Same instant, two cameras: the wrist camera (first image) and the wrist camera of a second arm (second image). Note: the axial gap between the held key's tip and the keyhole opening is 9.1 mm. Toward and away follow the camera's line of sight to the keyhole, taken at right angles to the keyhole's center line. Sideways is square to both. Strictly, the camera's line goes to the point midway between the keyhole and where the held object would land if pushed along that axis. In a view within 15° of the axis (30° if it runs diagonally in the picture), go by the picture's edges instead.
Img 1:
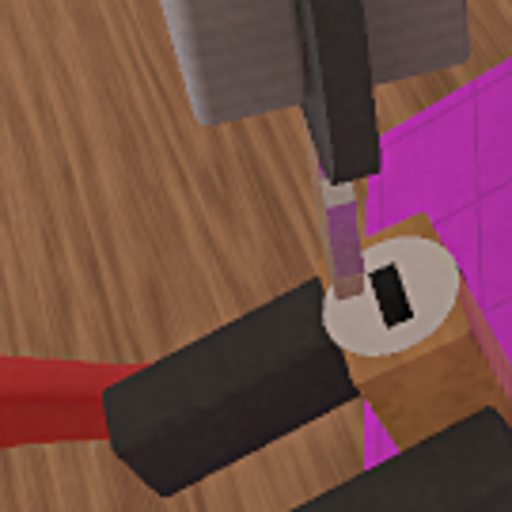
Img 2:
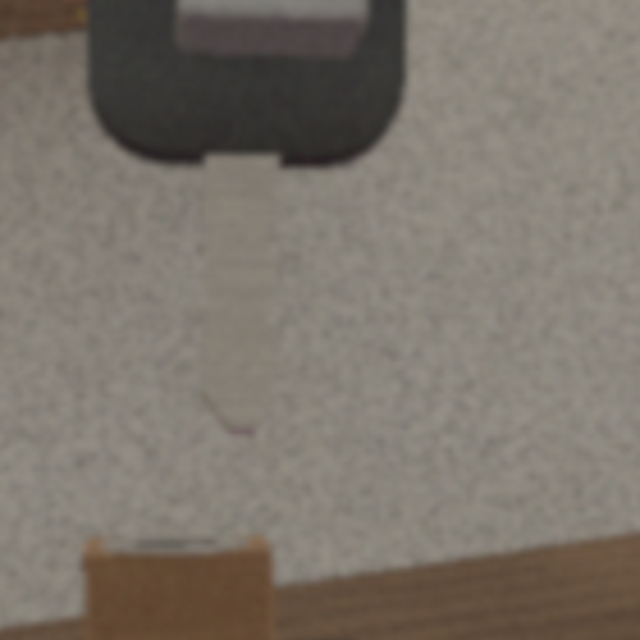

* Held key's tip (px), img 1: [347, 288]
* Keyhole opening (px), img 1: [391, 295]
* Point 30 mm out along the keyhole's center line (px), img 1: [255, 72]
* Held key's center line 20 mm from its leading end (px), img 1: [323, 120]
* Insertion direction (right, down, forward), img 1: [0.27, 0.65, 0.71]
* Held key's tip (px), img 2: [242, 432]
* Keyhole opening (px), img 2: [176, 543]
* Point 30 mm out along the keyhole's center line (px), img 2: [167, 169]
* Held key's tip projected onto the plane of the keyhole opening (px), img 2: [244, 545]
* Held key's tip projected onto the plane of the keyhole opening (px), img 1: [386, 350]
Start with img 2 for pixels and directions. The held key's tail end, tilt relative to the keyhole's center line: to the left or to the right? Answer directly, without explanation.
Right
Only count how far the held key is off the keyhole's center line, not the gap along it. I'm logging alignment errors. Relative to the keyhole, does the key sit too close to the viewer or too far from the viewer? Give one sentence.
It sits too close to the viewer.
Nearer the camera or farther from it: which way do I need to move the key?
Farther from it.
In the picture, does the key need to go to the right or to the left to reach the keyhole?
It needs to go to the left.
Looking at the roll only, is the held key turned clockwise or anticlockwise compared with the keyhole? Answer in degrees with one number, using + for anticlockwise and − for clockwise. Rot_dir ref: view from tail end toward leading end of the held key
+0.6
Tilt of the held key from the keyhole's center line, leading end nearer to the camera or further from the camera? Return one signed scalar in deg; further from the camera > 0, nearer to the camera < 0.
-15.8
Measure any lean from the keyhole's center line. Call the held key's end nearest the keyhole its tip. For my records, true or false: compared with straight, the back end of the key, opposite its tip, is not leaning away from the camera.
False
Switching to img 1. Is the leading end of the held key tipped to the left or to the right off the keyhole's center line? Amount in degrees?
15.0 deg left
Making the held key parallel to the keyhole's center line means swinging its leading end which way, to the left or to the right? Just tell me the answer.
Right
